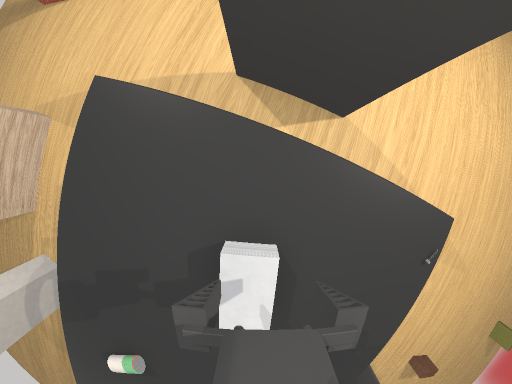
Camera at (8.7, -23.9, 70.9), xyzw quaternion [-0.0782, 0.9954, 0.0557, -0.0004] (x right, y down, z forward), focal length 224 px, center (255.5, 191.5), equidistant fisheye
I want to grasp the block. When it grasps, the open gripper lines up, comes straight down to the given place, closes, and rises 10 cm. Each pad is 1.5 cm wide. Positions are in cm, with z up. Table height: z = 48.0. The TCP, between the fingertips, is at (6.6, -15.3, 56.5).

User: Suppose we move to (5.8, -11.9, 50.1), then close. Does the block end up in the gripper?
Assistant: No.

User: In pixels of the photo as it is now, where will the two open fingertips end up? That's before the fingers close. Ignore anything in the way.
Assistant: (234, 285) and (299, 286)

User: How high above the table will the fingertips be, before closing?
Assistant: 2.1 cm

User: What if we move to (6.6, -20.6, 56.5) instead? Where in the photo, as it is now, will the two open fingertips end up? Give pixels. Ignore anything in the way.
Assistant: (229, 221) and (330, 223)

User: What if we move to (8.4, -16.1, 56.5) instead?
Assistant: (197, 274) and (291, 278)

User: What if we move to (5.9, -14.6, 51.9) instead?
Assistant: (234, 270) and (307, 271)

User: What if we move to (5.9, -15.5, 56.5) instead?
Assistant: (230, 287) and (322, 287)
